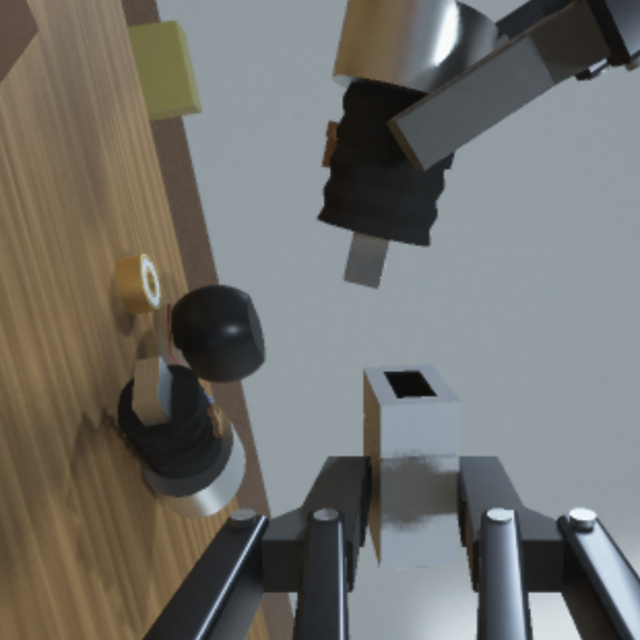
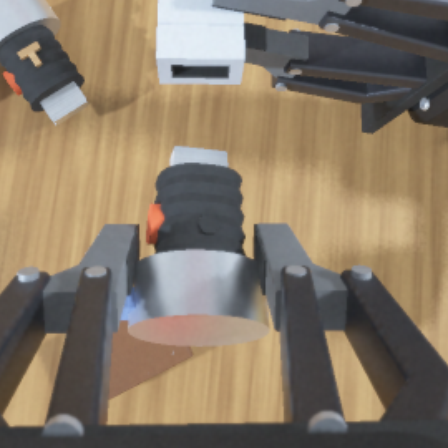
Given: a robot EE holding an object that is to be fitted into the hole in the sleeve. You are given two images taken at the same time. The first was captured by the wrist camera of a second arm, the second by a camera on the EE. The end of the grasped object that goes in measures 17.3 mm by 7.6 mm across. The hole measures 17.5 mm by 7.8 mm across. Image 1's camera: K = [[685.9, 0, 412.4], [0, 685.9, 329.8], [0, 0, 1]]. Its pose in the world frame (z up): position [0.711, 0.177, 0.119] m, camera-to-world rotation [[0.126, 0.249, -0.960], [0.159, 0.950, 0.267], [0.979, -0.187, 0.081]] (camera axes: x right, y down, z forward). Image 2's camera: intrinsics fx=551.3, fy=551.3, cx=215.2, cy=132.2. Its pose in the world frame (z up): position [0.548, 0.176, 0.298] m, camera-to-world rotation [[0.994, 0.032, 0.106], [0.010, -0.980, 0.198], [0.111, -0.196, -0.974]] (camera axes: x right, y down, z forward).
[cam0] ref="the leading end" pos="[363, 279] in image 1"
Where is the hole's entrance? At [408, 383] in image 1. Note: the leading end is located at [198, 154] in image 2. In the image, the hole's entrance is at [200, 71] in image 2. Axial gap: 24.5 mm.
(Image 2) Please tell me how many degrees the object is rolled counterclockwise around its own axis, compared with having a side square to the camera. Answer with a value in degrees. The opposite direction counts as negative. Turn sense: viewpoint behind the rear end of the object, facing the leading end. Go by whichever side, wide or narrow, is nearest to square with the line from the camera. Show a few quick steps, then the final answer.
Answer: Across its leading end, its midline runs from [173, 151] to [223, 157]
Square to the camera, that would run from [172, 154] to [223, 154]
So it's rolled about 13° clockwise
=> -13
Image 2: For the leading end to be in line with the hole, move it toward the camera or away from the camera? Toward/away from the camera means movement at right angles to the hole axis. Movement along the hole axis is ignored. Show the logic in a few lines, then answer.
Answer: Image 2: leading end at [198, 154], hole at [200, 71]
Image 1: leading end at [363, 279], hole at [408, 383]
Let g be the gap along the axis, d the offset away from image 2's camera, and s the offset to the right in image 2
s ≈ -0.6 mm
In image 2 it looks 26.5 mm out along the axis: 0.89 g + 0.46 d = 26.5
In image 1 it looks -10.3 mm across the axis (right is positive): -0.98 d + 0.21 s = -10.3
Solving: g = 24.4 mm, d = 10.4 mm
=> Toward
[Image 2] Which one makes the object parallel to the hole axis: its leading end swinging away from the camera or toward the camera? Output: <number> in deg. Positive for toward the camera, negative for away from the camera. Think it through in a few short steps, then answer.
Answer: If it were straight, the object would be seen about 71° from end-on
It's seen about 58° from end-on
Its rear end leans 71 - 58 = 13° toward the camera, so its leading end points away from the camera
=> 13
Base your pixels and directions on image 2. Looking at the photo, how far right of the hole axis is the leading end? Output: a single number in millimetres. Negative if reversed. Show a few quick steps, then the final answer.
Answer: Leading end at [198, 154], hole at [200, 71]
Gap along the axis ≈ 24.5 mm
Pushed straight in, it lands at [198, 86]
Its miss has a component of 1.9 px left
Scale that way ≈ 3.03 px/mm
Offset = 1.9 / 3.03 = 0.6 mm
=> -0.6
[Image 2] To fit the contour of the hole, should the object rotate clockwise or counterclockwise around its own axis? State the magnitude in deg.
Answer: Counterclockwise, 12°
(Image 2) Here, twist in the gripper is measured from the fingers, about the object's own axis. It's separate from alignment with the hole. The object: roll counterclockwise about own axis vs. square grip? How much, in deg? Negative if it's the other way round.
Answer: -12
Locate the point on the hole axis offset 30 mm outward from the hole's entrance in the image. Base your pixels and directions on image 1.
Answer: [410, 254]
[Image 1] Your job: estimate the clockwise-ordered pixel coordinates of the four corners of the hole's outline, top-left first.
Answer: [385, 372], [417, 371], [434, 395], [399, 397]
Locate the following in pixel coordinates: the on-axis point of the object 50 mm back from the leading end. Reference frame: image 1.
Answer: [417, 44]
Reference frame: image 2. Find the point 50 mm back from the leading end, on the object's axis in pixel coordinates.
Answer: [199, 310]
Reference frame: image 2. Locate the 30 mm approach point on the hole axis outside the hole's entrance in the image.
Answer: [200, 160]
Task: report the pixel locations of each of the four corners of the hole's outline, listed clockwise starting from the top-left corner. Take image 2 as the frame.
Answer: [172, 65], [228, 66], [227, 77], [173, 77]
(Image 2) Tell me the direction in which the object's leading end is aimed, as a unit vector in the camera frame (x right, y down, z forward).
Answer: [-0.02, -0.82, 0.57]
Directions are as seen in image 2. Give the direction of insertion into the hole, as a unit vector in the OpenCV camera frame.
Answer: [-0.01, -0.93, 0.36]
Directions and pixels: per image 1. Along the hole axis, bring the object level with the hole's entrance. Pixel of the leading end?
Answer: [363, 385]
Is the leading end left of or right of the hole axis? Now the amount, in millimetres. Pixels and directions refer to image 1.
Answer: Left, 10.3 mm
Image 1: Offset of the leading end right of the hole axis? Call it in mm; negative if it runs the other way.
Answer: -10.3
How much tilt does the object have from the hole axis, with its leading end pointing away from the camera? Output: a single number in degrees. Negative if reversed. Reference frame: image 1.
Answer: -2
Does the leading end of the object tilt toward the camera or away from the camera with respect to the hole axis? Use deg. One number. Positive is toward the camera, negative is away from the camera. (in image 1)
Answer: 2
